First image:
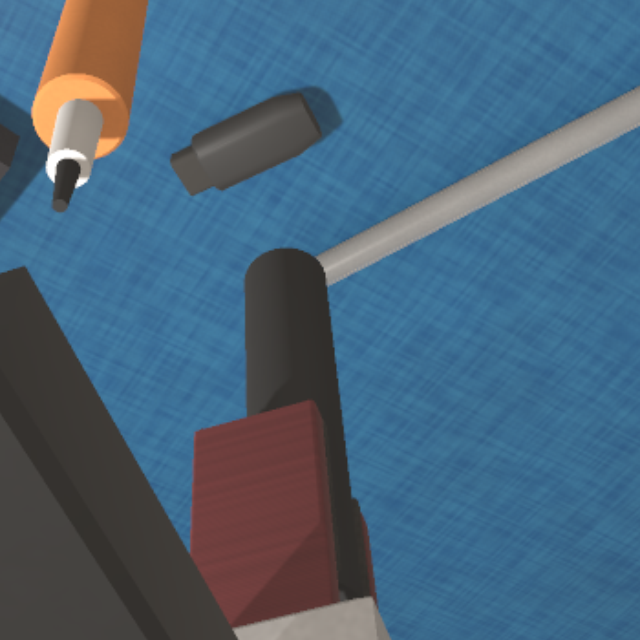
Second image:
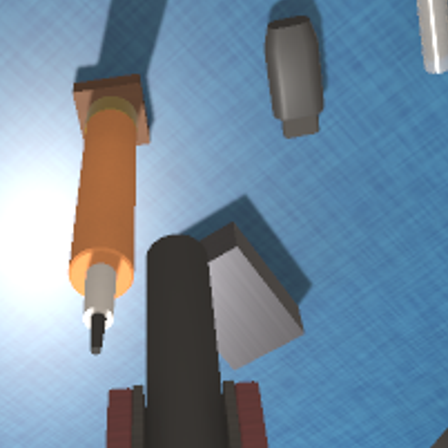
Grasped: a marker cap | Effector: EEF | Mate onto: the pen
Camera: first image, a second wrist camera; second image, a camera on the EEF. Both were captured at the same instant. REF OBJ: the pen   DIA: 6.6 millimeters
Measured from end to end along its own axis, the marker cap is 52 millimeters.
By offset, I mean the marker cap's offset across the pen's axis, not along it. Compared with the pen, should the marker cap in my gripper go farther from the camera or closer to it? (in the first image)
It should go closer to the camera.

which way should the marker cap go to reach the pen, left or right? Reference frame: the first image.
left

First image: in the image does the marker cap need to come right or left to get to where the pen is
left
